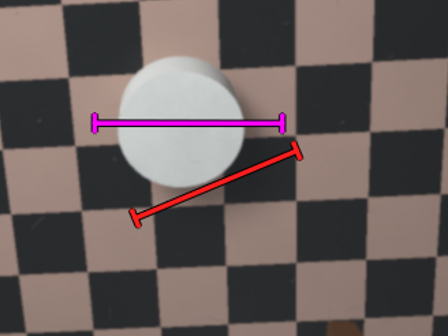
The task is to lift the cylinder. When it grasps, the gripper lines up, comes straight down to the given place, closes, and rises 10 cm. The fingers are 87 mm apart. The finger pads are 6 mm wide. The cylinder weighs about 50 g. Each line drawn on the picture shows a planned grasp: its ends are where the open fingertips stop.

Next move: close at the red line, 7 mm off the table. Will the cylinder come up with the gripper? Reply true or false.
false
